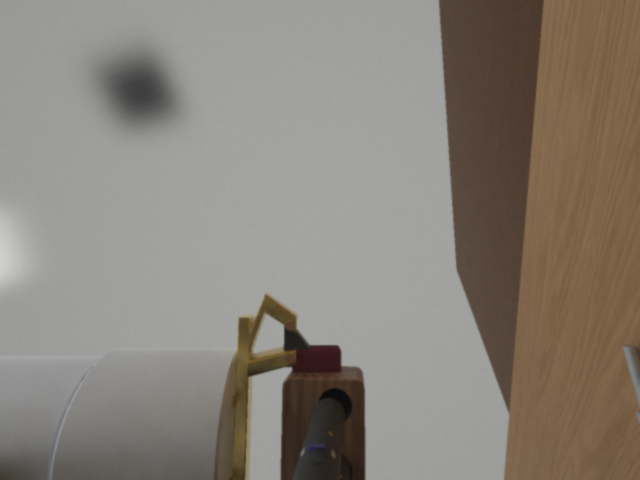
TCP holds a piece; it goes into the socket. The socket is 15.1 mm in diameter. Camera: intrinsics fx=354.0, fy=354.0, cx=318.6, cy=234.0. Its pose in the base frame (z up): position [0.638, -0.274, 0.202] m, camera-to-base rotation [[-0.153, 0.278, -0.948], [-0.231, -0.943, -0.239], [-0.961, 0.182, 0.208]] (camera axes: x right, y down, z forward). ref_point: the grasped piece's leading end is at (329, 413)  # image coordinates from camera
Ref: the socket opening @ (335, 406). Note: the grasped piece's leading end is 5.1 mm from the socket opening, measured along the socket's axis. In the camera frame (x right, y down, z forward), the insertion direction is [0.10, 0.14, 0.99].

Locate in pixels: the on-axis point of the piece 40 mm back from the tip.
(320, 459)
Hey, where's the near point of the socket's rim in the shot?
(338, 388)
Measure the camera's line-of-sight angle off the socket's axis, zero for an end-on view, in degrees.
18.2 degrees
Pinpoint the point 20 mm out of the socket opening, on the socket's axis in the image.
(332, 423)
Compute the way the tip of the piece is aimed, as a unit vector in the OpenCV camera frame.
[0.10, 0.14, 0.99]
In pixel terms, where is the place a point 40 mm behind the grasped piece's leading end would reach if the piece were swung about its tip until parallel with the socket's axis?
(320, 460)
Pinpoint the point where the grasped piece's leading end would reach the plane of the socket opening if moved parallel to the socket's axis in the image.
(330, 409)
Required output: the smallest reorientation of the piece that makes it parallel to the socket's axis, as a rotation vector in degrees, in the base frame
[0, 0, 0]
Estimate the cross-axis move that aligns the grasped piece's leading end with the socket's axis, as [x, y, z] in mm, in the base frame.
[-0.8, 1.0, -2.4]
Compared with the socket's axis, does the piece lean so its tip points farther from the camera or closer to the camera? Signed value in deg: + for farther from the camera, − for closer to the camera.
+0.1
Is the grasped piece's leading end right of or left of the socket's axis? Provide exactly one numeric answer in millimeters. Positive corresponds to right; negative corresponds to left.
-1.9
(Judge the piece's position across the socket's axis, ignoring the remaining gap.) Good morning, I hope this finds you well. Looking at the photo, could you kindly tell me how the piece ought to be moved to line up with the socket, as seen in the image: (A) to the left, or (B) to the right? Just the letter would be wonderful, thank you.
B
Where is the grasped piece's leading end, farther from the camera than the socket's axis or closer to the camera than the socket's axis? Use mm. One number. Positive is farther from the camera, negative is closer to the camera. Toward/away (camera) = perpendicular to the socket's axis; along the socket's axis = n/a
+2.0
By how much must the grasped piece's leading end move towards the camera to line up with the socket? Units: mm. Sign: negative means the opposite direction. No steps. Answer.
+2.0
